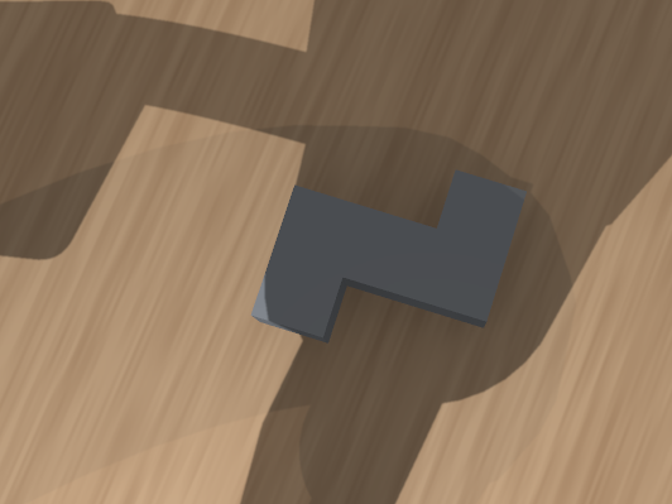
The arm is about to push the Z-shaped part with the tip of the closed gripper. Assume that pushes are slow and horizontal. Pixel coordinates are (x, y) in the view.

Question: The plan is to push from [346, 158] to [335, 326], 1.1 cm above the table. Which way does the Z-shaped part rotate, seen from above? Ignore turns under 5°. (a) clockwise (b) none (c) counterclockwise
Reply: c

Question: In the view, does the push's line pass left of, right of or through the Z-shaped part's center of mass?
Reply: Left of it

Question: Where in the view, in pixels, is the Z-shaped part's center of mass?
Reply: [390, 257]

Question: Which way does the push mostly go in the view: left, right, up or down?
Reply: down
